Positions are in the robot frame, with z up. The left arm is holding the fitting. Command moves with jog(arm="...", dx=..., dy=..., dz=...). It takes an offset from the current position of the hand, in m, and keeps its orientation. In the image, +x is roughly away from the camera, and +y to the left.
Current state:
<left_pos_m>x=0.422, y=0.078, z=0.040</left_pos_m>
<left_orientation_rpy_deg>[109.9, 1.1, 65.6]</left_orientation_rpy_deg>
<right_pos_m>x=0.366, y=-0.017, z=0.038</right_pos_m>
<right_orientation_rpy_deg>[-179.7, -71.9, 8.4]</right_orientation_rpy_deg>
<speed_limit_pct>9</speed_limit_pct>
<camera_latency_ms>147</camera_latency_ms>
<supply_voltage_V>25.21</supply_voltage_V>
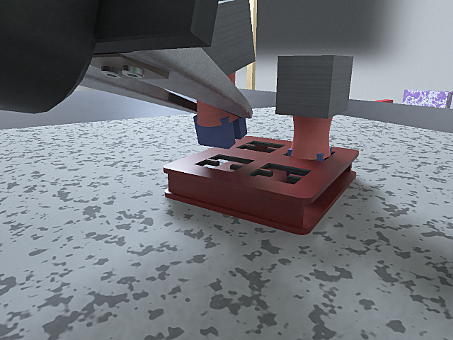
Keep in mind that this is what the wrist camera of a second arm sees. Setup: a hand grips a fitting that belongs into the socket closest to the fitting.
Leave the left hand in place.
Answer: jog(arm="left", dx=0.000, dy=0.000, dz=0.000)
